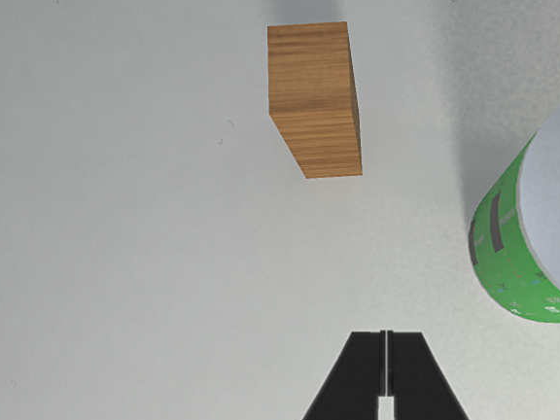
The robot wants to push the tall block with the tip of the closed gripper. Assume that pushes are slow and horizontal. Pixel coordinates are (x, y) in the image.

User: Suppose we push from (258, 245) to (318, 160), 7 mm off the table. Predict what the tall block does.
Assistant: It slides along with almost no turn.
